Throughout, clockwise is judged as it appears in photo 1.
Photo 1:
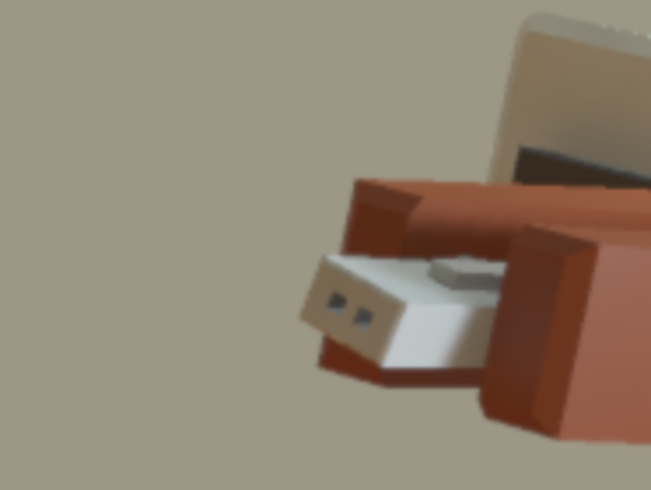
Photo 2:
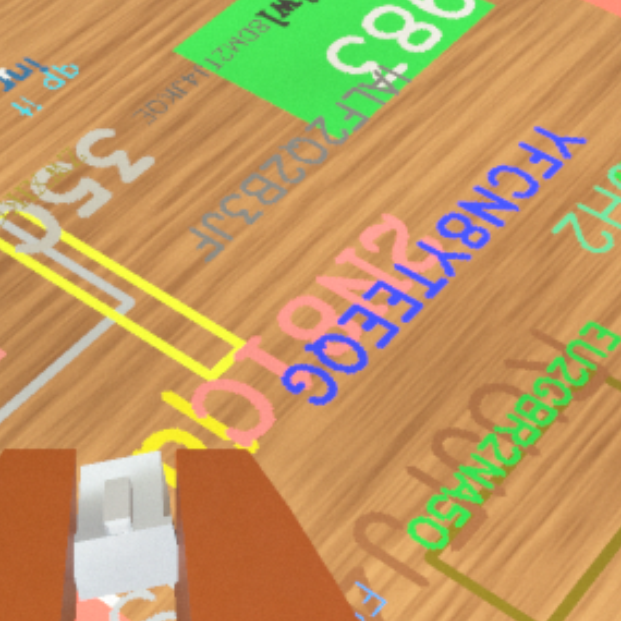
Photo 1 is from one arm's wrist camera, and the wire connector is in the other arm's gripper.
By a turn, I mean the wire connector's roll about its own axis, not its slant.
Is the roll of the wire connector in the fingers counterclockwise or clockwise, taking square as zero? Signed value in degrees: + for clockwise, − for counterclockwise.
12

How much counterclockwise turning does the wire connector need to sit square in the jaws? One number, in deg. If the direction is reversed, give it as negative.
12
